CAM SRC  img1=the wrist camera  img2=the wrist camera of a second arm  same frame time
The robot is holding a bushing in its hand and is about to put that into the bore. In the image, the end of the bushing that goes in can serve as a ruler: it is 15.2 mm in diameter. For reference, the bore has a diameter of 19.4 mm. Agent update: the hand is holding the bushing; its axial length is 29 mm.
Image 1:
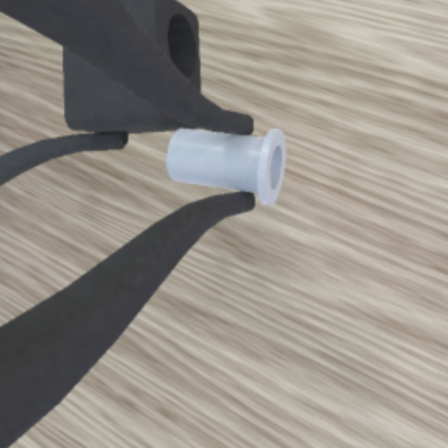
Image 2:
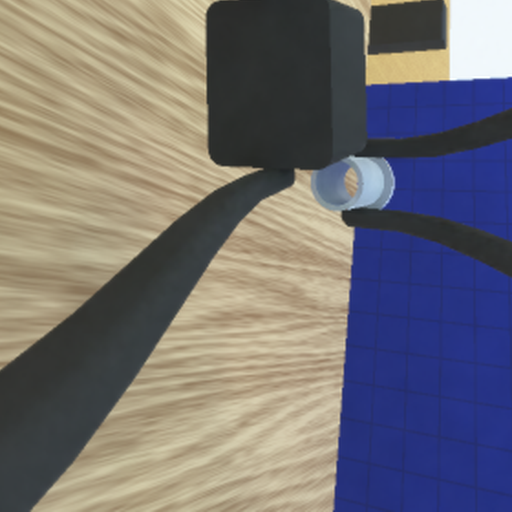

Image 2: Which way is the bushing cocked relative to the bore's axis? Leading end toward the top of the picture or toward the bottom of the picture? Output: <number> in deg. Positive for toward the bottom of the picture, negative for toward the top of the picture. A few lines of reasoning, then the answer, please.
Leading end at [336, 182]
20 mm back along its center line: [355, 181]
If it were straight, that would be at [356, 171]
The difference has a component of 10.2 px toward the bottom of the picture
At about 3.29 px/mm, that's 10.2 / 3.29 = 3.1 mm
Its rear end leans asin(3.1 / 20) = 9° that way, so its leading end points toward the top of the picture
Final answer: -9
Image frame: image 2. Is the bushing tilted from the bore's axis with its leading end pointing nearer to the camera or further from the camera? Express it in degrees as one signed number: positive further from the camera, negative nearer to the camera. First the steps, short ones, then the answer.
Leading end at [336, 182]
20 mm back along its center line: [355, 181]
If it were straight, that would be at [356, 171]
The difference has a component of 3.5 px further from the camera
At about 3.09 px/mm, that's 3.5 / 3.09 = 1.1 mm
Its rear end leans asin(1.1 / 20) = 3° that way, so its leading end points nearer to the camera
Final answer: -3
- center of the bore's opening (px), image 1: [183, 45]
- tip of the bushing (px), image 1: [179, 154]
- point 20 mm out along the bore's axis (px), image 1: [244, 38]
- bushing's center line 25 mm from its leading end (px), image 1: [262, 165]
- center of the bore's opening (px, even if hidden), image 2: [304, 62]
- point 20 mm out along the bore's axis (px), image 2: [328, 63]
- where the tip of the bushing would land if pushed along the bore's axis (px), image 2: [334, 183]
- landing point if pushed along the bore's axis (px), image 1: [174, 155]
